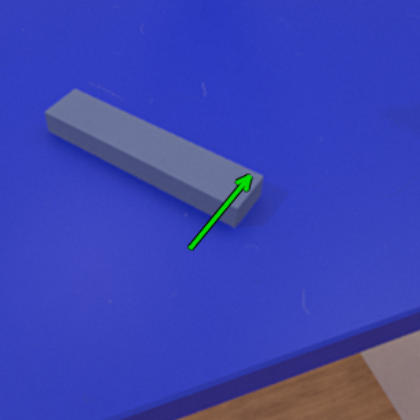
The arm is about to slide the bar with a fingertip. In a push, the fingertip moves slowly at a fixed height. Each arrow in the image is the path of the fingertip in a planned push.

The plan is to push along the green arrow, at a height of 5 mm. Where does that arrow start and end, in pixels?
From (190, 247) to (248, 177)

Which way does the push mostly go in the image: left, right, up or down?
up

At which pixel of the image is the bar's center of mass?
(147, 152)

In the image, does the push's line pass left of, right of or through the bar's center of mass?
Right of it

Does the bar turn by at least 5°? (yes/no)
yes
